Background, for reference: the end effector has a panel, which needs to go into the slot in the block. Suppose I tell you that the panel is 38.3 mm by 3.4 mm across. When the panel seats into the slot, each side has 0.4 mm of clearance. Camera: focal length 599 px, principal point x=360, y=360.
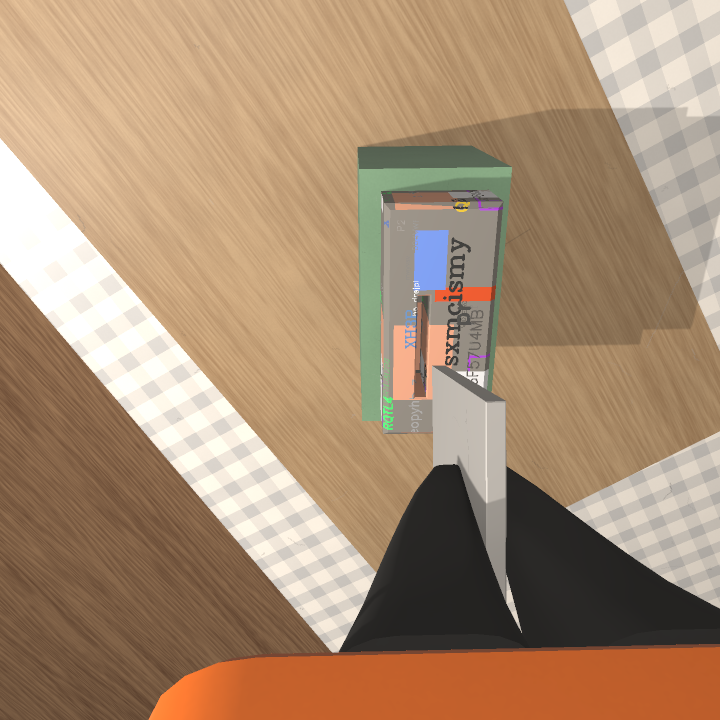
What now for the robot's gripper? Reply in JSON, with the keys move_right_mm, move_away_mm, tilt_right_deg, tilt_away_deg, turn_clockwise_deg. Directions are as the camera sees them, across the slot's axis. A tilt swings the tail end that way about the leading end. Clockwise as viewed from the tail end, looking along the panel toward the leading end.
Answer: {"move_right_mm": 1.7, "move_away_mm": 1.3, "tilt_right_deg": -6, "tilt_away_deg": 19, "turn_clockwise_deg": 0}
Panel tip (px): x=439, y=438
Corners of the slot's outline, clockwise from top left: x=418, y=296, x=430, y=296, x=426, y=397, x=414, y=397
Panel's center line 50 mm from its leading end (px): x=484, y=500
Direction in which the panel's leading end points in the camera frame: [-0.03, -0.09, 1.00]
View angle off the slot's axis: 24.7°
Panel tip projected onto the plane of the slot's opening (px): x=416, y=346
